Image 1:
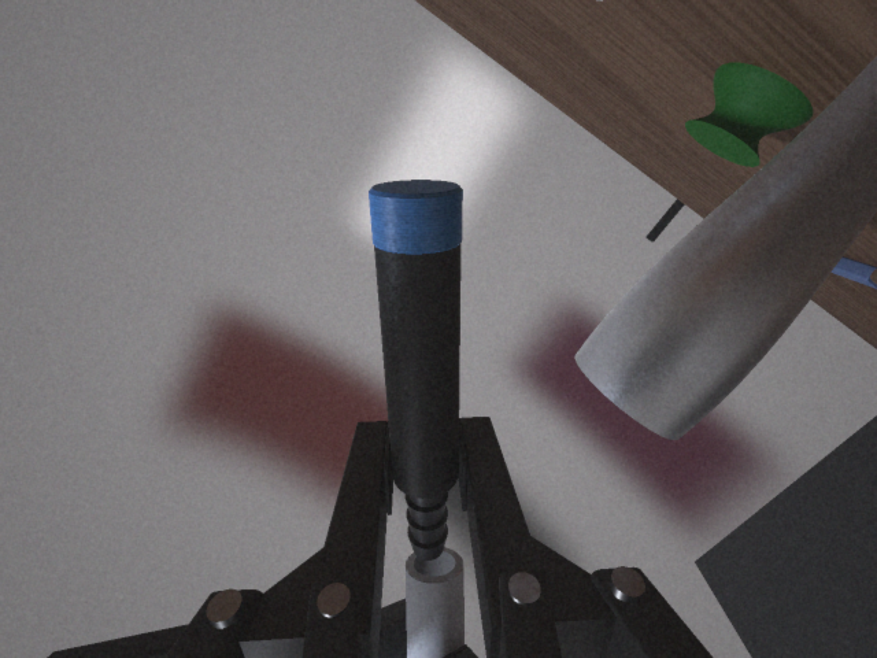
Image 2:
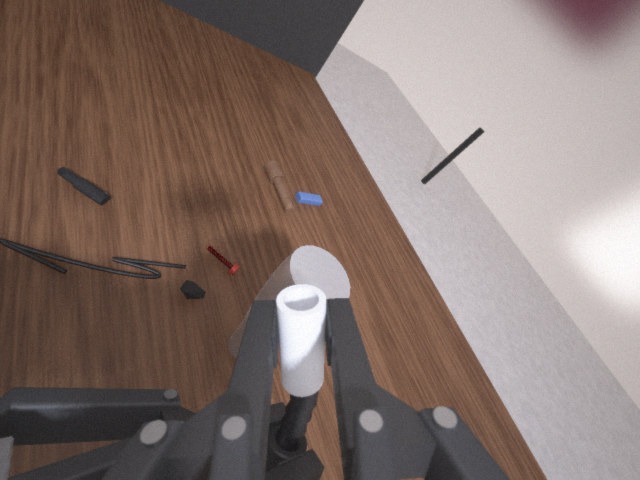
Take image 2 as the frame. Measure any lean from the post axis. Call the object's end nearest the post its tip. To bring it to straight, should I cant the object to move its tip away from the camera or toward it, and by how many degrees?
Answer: Tip toward the camera, 16.9°
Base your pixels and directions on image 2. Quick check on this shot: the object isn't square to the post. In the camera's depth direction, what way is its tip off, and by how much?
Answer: Away from the camera, 16.9°
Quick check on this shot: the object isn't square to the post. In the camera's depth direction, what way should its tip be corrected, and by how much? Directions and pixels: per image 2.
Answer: Toward the camera, 16.9°
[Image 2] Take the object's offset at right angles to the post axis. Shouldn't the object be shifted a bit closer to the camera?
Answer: No
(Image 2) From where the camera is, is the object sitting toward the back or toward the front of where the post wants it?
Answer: front
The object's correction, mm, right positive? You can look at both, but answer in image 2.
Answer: 2.8 mm
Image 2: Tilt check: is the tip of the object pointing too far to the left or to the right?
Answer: right
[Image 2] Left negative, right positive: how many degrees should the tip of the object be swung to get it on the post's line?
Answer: -13.6°
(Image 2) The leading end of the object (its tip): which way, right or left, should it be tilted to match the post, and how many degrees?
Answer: Left, 13.6°
